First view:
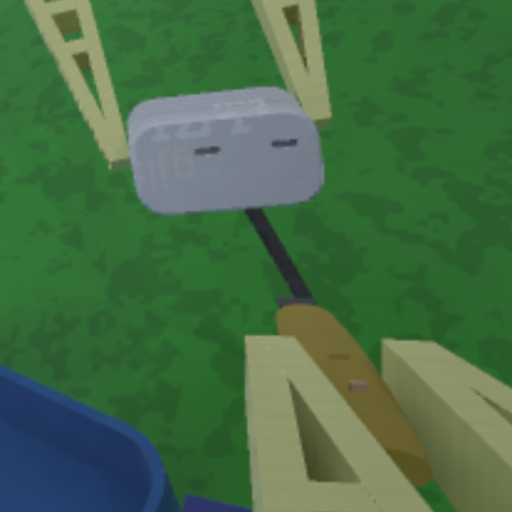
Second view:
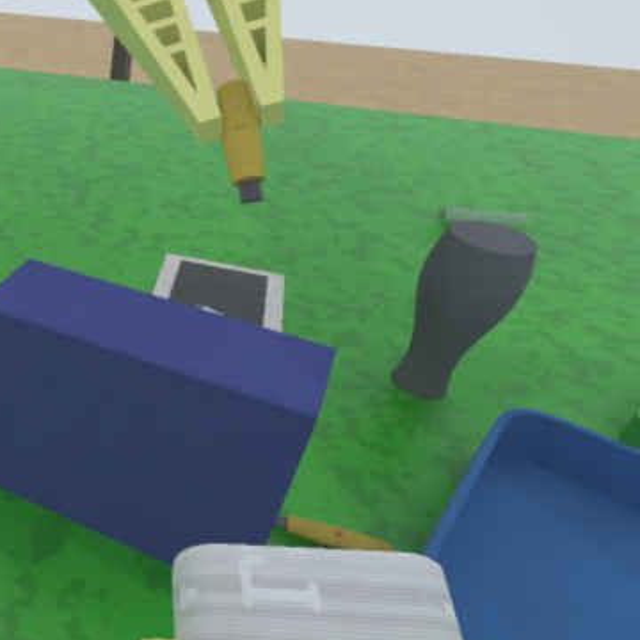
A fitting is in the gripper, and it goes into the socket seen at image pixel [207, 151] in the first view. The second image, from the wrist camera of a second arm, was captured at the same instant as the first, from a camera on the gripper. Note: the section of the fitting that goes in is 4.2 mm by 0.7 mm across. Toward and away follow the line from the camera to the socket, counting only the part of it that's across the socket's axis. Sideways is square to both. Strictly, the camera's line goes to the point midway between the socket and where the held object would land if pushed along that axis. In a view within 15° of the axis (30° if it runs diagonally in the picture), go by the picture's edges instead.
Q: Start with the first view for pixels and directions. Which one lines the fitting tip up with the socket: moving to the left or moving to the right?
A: left
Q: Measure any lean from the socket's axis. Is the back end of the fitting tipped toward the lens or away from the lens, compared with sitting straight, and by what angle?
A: Toward the lens, 5°
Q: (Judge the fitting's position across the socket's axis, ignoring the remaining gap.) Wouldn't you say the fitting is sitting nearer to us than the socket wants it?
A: Yes
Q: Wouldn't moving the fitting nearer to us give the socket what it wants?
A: No
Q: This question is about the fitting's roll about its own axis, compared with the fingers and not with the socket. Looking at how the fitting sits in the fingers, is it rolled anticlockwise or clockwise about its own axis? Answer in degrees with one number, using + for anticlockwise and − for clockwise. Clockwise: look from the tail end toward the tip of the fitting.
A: 0
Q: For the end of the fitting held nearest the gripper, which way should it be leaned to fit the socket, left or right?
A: left
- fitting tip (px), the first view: [294, 300]
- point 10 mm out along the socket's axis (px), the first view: [213, 169]
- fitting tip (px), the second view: [251, 201]
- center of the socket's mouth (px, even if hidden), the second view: [323, 564]
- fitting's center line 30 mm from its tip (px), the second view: [234, 99]
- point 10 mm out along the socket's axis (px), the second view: [311, 496]
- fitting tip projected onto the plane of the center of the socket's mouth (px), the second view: [310, 549]
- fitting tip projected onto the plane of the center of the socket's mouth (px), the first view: [217, 122]
